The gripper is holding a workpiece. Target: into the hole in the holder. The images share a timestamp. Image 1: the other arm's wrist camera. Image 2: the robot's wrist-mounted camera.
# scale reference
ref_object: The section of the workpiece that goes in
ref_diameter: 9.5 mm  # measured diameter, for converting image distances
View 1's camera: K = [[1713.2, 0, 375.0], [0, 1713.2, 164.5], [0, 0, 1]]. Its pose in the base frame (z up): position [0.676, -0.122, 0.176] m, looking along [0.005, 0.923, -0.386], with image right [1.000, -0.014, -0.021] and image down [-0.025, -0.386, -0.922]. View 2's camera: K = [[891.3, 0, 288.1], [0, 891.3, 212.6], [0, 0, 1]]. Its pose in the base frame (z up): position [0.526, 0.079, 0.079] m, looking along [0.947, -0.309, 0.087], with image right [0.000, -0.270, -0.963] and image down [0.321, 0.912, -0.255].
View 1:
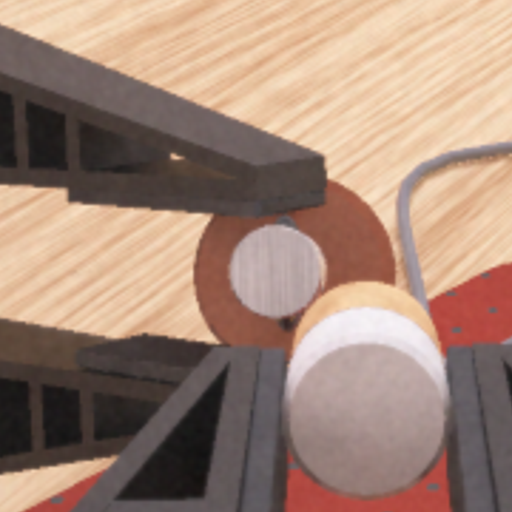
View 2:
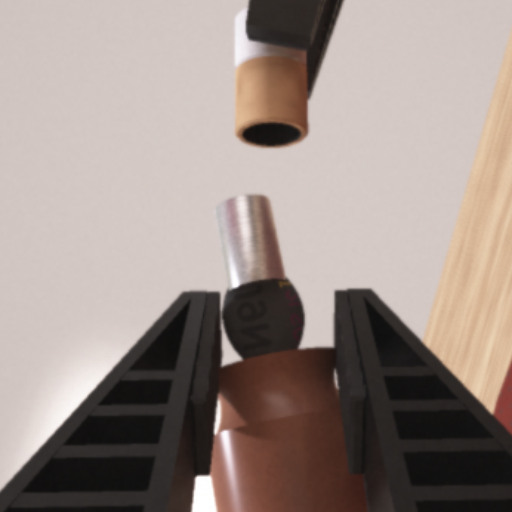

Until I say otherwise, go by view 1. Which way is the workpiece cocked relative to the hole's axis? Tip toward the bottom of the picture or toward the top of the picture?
Up

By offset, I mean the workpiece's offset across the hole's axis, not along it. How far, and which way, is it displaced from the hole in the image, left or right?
9 mm left

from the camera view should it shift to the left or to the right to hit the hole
to the right

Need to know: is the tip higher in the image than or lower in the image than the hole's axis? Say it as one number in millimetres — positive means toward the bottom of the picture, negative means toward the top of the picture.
-5
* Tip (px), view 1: (275, 272)
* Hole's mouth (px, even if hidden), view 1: (366, 352)
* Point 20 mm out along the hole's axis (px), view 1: (365, 311)
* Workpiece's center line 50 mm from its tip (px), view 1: (300, 274)
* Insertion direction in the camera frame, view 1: [0.01, 0.11, -0.99]
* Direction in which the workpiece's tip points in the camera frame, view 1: [-0.01, -0.07, -1.00]
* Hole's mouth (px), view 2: (271, 134)
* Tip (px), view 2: (242, 204)
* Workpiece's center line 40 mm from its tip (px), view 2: (288, 447)
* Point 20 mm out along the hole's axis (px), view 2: (272, 239)
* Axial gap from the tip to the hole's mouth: 17 mm
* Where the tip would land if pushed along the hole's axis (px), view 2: (242, 114)
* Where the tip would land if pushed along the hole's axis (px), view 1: (266, 302)
